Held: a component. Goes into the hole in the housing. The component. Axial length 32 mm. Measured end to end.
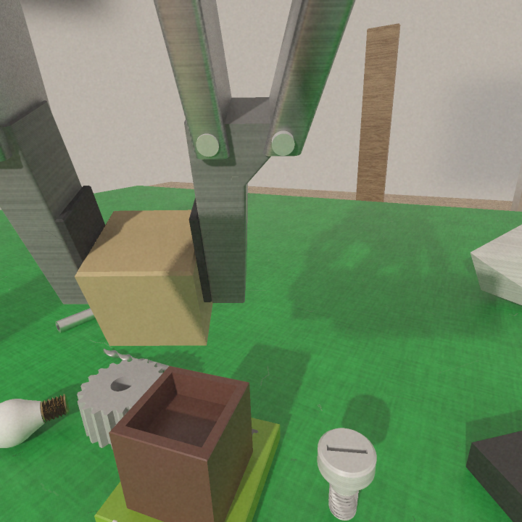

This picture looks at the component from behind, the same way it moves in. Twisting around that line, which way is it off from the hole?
Counterclockwise.

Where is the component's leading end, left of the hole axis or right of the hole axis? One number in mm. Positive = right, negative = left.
-1.1

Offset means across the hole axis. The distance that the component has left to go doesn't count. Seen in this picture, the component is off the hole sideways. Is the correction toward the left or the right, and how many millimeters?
Toward the right, 1.1 mm

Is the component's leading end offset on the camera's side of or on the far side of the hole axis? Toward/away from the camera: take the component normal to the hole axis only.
Camera's side

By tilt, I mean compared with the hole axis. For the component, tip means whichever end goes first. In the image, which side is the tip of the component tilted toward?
Right

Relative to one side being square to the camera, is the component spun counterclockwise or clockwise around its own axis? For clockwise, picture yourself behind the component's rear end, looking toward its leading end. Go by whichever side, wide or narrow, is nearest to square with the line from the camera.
Clockwise

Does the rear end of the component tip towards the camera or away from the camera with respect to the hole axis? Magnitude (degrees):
Towards, 20°

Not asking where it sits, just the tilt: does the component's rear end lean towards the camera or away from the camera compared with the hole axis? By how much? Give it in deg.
Towards, 20°

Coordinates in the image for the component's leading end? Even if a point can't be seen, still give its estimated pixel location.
(168, 310)

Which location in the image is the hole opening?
(184, 404)

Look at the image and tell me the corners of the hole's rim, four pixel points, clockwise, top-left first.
(171, 372), (237, 386), (201, 447), (125, 426)

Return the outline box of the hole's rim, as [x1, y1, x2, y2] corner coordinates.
[125, 372, 237, 447]

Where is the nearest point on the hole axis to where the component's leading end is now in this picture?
(171, 307)

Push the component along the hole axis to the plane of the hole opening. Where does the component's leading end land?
(182, 408)
